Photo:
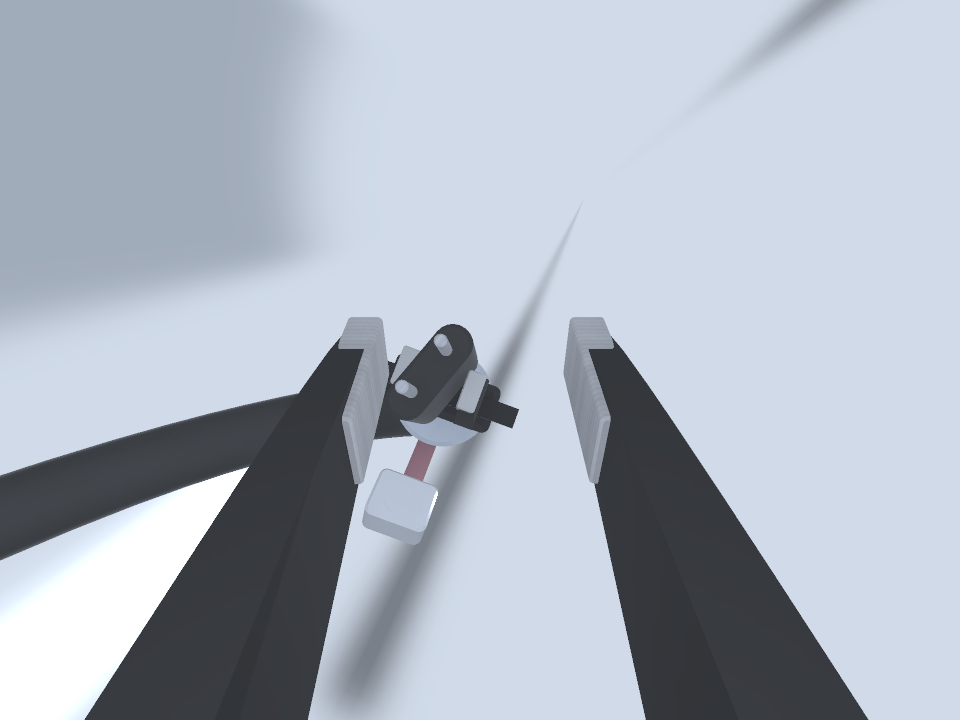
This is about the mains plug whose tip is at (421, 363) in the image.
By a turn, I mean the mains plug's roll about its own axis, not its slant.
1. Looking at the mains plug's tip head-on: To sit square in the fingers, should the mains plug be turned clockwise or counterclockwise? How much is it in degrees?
counterclockwise, 19°
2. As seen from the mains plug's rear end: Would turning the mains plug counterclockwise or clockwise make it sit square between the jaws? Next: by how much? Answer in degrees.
clockwise, 19°
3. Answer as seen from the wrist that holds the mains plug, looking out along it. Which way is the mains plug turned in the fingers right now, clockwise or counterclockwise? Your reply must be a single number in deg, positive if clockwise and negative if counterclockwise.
-19
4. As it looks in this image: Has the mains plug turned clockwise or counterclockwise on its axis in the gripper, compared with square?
clockwise
